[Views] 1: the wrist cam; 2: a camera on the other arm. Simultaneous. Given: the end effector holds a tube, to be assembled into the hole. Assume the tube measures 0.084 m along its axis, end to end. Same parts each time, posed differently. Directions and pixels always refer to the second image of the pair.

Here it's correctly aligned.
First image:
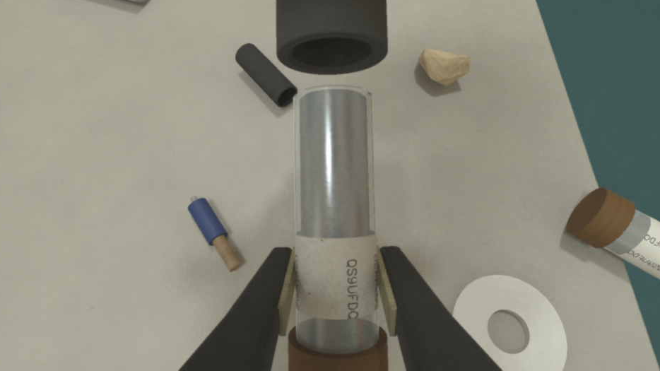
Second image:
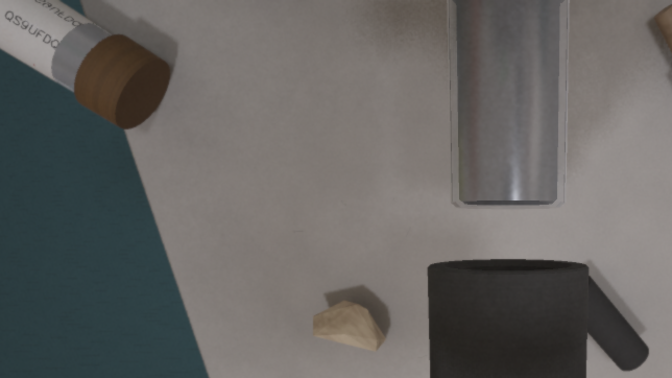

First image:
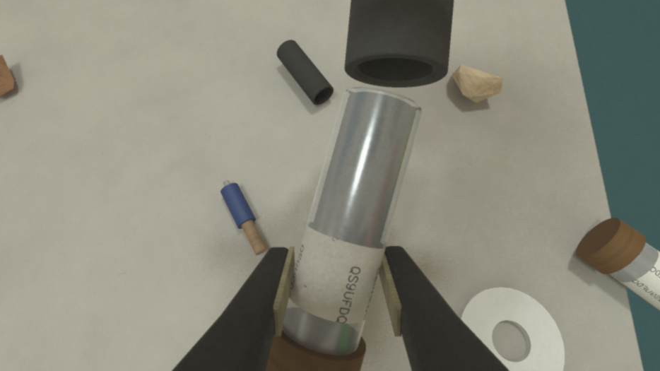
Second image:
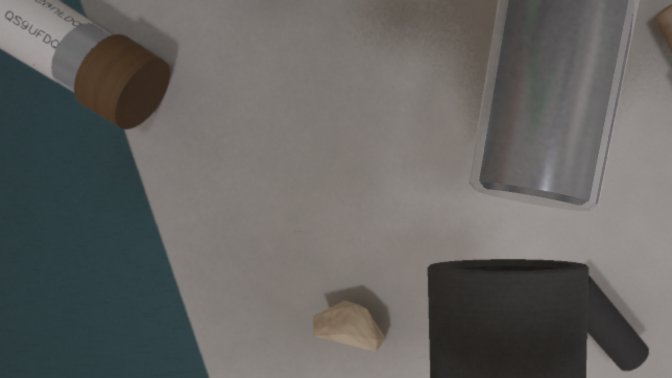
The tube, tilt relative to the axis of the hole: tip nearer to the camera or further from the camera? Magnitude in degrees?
nearer, 1.3°

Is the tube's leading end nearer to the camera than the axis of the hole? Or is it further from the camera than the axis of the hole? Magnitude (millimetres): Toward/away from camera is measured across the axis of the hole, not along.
nearer, 12.8 mm

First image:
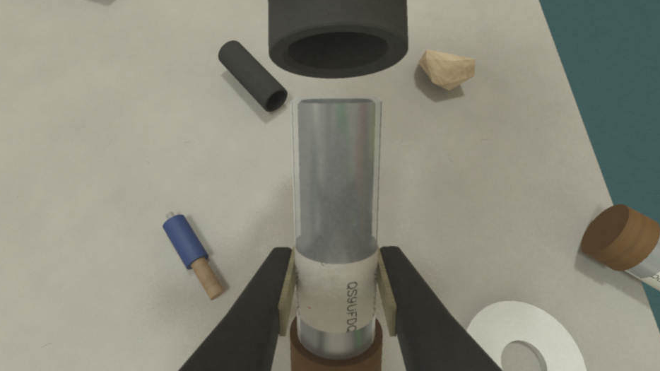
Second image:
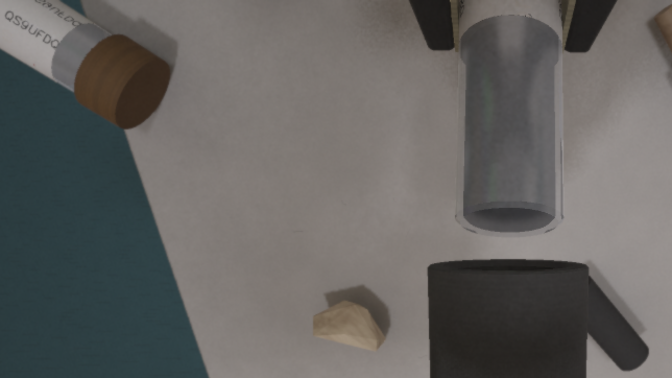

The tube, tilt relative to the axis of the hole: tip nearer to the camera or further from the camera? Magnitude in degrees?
nearer, 17.5°

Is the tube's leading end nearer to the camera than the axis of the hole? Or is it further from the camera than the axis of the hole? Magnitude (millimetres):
further, 5.4 mm

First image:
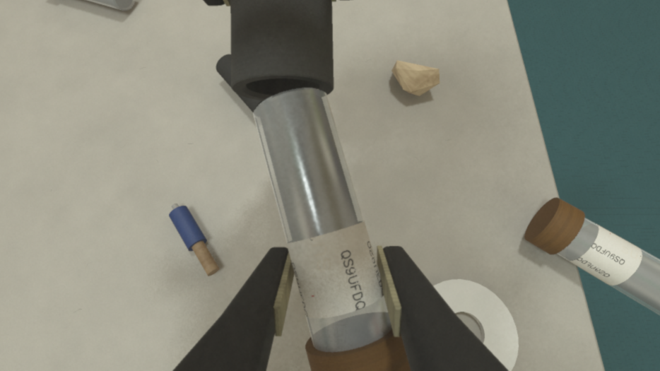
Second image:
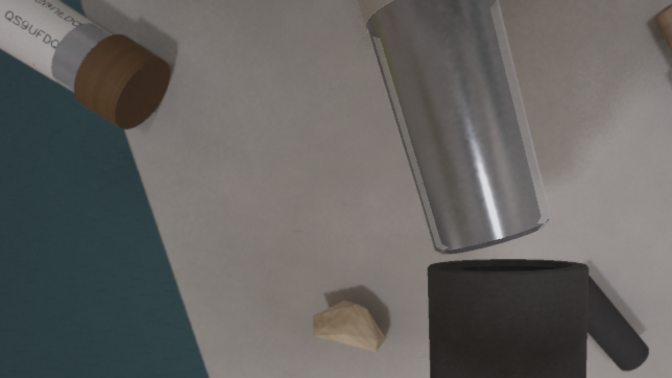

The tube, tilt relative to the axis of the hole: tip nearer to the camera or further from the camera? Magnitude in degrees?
further, 5.3°

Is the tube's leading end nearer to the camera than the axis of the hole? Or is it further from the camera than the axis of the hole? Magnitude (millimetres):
nearer, 5.9 mm
